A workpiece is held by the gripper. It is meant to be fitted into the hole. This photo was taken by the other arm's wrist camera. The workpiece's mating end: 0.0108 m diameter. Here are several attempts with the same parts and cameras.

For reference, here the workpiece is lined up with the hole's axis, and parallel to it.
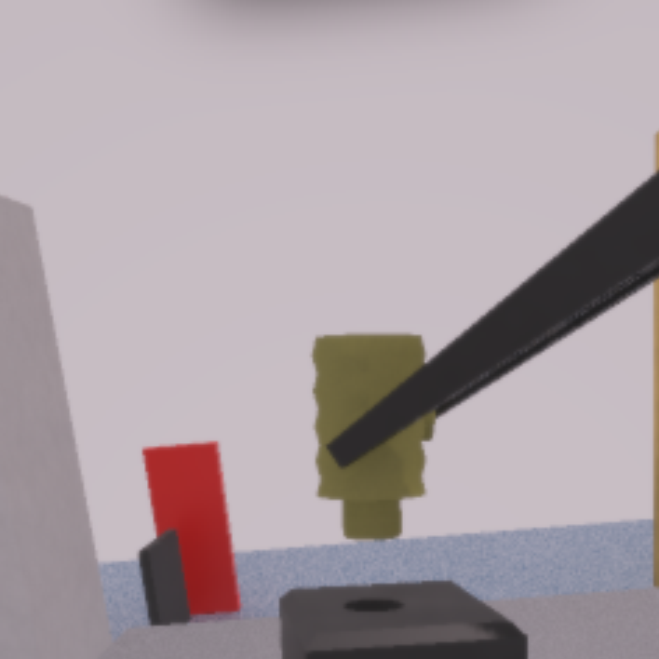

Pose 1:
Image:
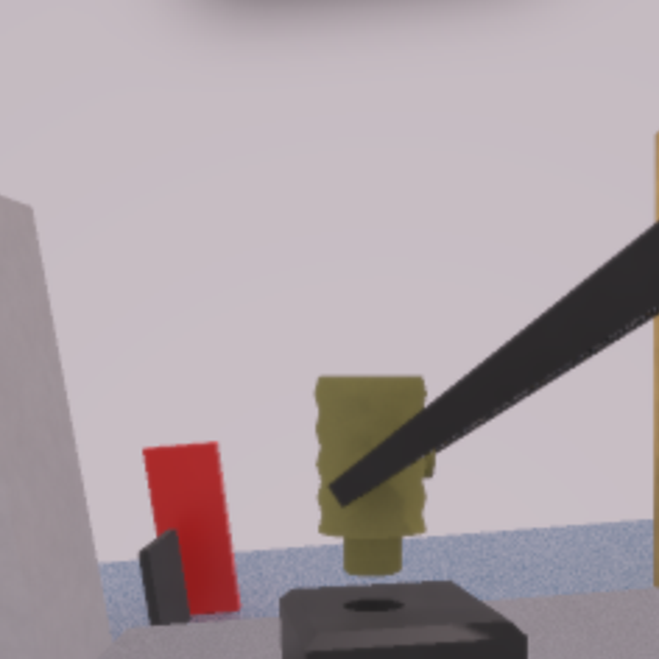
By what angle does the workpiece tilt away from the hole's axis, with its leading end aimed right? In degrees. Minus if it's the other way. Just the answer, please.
0
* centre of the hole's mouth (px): (373, 605)

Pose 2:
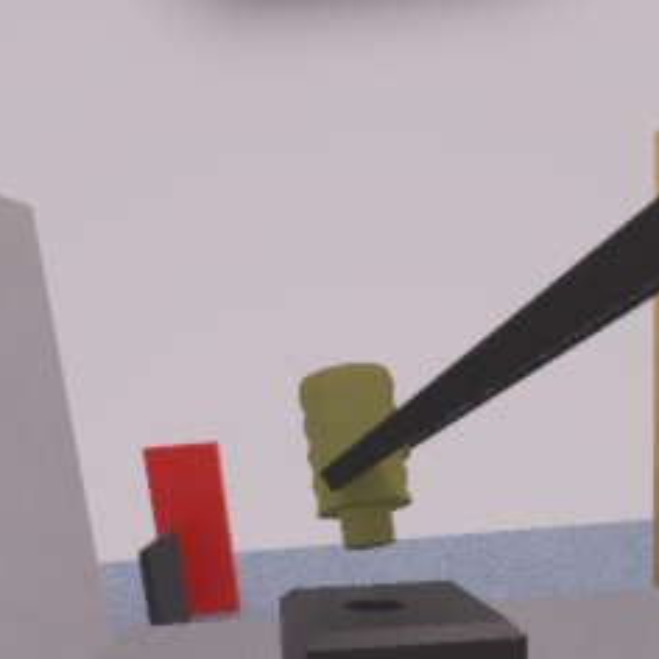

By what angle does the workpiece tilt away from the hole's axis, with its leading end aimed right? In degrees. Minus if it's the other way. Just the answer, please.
8
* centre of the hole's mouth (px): (373, 605)

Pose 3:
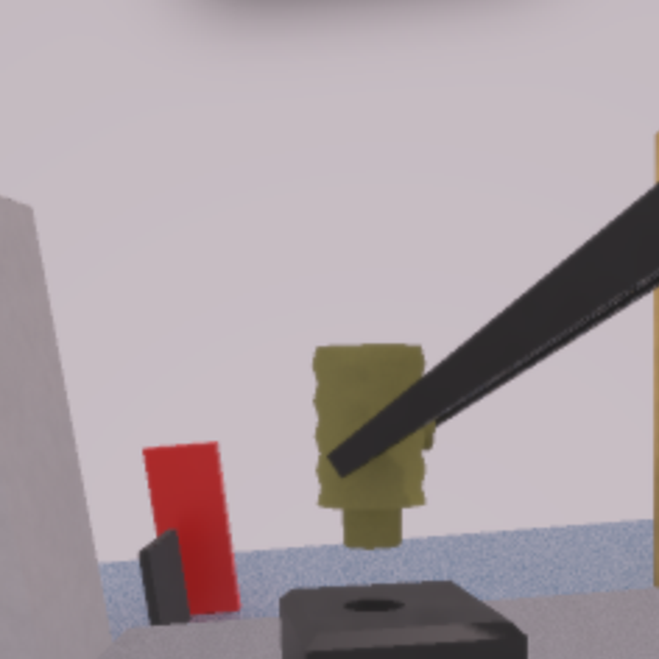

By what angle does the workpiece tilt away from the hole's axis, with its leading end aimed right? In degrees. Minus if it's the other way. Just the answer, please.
0
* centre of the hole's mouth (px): (373, 605)

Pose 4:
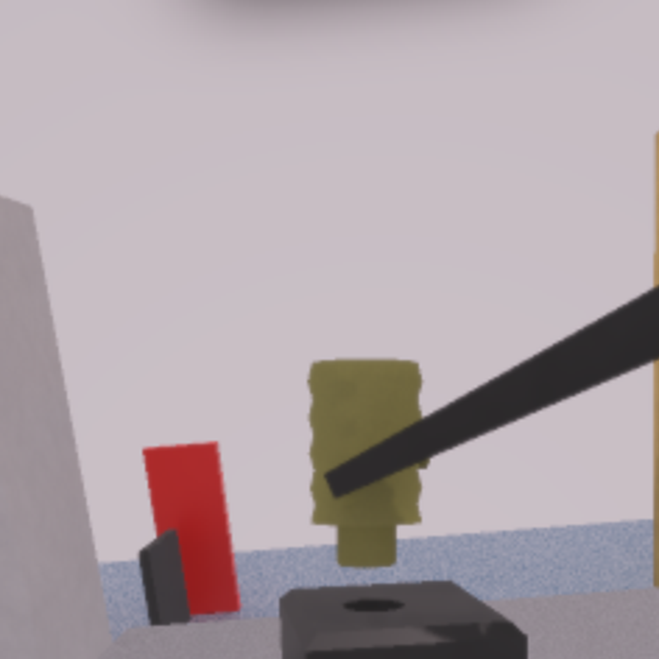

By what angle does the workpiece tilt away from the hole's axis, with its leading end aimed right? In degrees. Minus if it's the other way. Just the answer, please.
-1
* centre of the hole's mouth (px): (373, 605)

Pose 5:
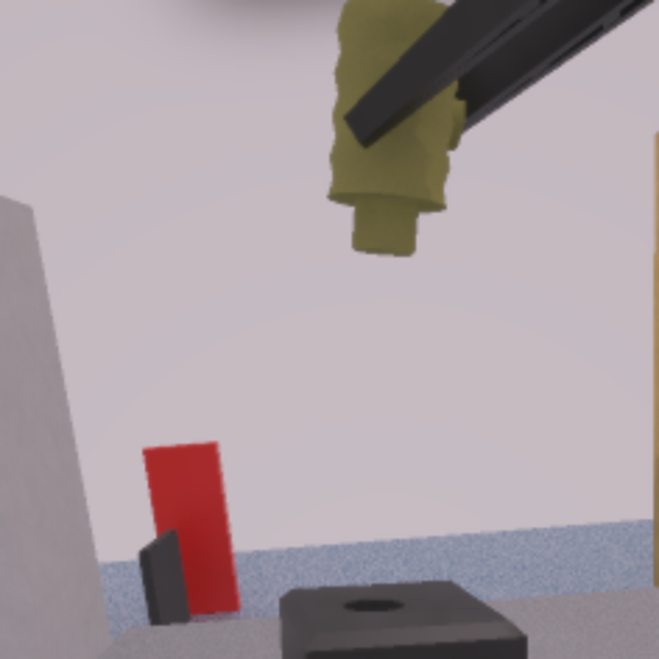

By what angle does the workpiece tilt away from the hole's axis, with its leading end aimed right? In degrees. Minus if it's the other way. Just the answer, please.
-6
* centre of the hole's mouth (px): (373, 605)
